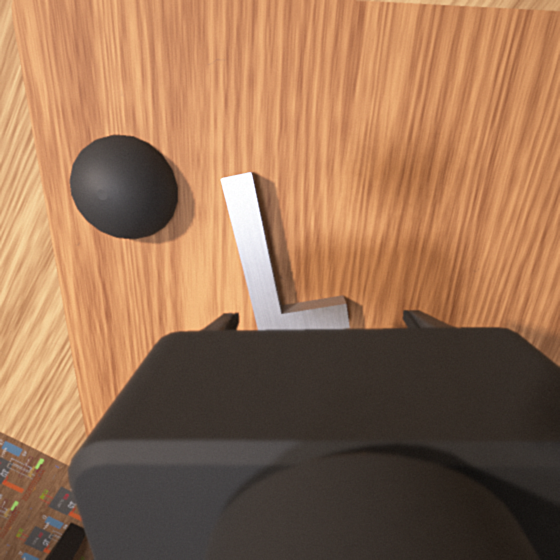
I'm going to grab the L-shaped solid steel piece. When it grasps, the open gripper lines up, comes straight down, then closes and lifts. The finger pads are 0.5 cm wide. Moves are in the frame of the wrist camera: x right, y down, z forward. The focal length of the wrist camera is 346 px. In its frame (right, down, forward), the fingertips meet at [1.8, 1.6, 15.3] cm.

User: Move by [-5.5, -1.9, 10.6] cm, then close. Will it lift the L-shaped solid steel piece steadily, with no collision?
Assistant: Yes.

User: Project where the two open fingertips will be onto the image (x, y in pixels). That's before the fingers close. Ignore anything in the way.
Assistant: [183, 277] and [278, 275]

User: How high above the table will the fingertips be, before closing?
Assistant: 1.0 cm
